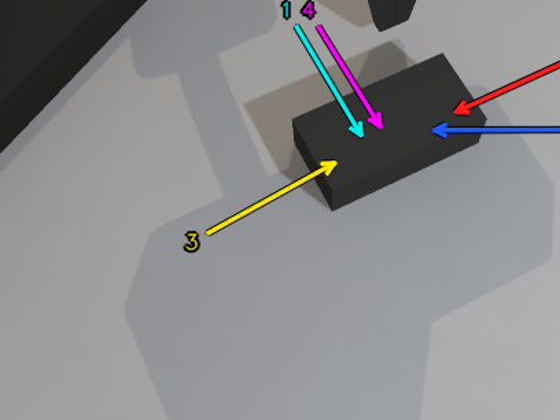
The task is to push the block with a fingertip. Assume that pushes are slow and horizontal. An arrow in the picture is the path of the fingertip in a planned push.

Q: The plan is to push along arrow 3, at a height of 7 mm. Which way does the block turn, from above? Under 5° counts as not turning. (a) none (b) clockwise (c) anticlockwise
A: a
